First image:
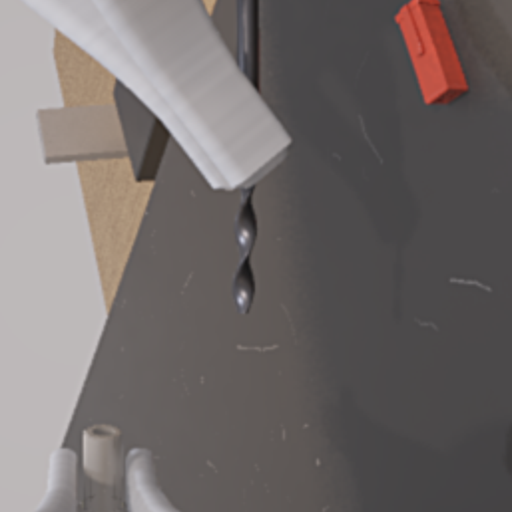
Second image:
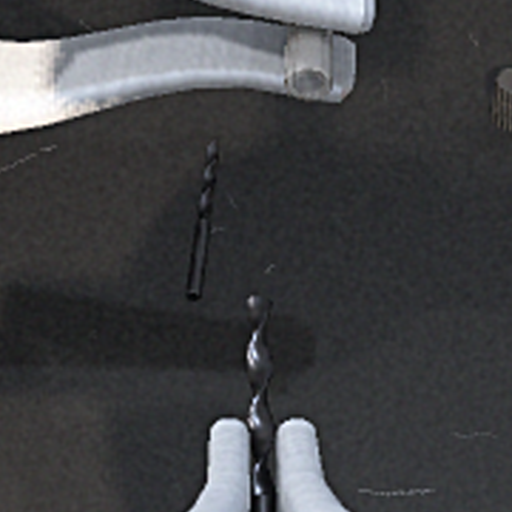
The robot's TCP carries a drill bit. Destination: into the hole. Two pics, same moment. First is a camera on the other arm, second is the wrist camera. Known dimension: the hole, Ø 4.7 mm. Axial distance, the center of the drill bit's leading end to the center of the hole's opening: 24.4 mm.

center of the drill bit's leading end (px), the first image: (242, 312)
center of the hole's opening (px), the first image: (103, 431)
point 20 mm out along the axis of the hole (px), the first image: (104, 332)
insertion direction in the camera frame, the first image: [0.00, 0.99, 0.16]
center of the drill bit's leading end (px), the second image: (258, 300)
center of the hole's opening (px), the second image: (308, 85)
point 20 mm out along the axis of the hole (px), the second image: (306, 182)
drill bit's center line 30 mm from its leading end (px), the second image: (262, 475)
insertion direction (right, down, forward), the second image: [0.06, -0.76, 0.65]
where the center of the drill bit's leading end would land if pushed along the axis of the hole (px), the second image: (266, 185)
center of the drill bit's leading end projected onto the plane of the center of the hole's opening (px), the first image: (234, 434)

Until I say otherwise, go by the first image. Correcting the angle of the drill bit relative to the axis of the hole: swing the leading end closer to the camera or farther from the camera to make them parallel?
farther

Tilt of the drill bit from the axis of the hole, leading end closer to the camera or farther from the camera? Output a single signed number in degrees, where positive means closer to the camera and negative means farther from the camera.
5

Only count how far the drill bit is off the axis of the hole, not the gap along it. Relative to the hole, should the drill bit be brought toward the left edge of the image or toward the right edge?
It should be brought toward the left edge.

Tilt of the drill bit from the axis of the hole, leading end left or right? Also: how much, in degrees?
left, 1 degree

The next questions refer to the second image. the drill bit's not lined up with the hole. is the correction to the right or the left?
to the right
